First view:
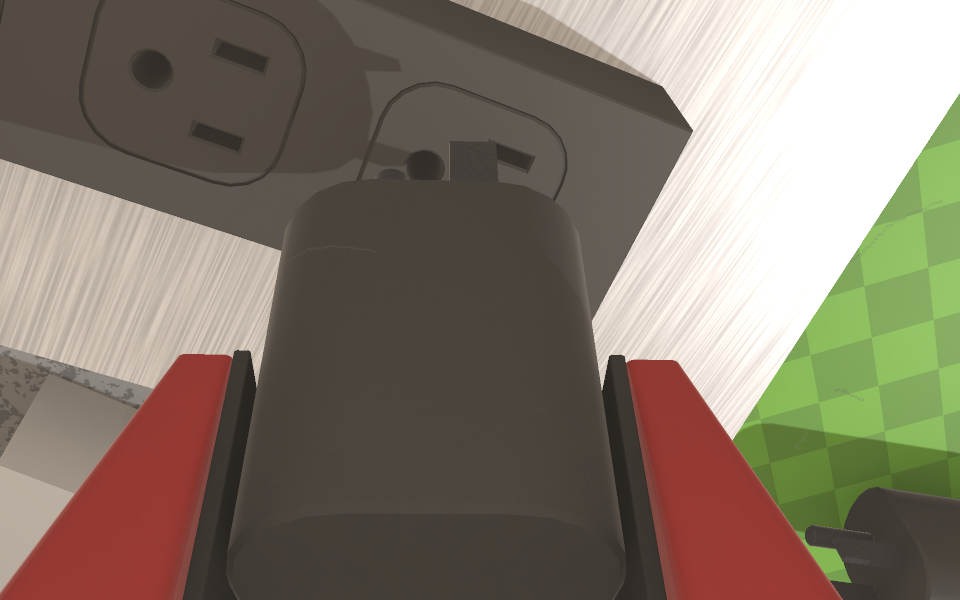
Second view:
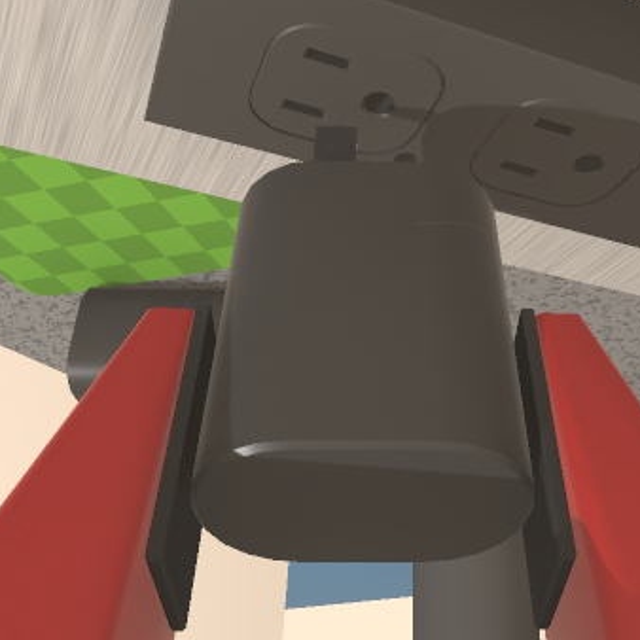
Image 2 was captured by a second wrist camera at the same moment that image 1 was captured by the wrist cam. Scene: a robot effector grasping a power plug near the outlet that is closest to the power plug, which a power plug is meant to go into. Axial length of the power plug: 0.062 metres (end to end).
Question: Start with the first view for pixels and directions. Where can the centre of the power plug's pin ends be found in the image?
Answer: (433,181)
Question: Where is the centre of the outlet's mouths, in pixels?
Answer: (460,181)
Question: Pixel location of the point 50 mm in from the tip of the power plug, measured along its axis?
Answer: (429,476)
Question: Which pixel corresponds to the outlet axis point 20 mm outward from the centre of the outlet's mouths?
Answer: (465,240)
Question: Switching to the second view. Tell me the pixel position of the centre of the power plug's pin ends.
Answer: (369,161)
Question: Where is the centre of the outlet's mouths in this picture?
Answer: (345,95)
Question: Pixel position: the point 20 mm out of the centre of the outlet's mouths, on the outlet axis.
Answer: (339,195)
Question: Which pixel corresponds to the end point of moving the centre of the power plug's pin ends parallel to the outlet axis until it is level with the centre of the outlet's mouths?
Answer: (371,113)
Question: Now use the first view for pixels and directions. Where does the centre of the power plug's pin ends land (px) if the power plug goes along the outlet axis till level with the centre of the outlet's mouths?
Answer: (433,154)
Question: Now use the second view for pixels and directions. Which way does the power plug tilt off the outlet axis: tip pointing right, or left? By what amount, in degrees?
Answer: left, 1°
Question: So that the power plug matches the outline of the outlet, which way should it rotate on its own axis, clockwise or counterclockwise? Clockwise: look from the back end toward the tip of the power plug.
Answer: clockwise
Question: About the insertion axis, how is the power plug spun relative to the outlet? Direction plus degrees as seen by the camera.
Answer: CCW 20°
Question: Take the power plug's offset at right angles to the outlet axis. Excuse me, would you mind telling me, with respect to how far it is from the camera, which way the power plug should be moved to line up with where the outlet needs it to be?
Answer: Nearer the camera
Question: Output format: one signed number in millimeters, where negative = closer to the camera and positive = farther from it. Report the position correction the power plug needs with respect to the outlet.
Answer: -4.2
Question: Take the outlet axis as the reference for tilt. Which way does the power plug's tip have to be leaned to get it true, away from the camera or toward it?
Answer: Toward
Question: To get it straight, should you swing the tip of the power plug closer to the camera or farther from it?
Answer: closer
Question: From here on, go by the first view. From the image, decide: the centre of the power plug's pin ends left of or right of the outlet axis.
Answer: left
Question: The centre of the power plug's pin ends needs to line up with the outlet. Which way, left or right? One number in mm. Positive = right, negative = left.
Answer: 3.8
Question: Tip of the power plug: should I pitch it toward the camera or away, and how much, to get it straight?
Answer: Away, 15°
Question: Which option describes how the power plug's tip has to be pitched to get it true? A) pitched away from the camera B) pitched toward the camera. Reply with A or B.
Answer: A
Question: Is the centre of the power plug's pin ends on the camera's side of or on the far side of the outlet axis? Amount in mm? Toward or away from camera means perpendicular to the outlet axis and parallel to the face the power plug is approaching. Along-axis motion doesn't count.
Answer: camera's side, 4.6 mm
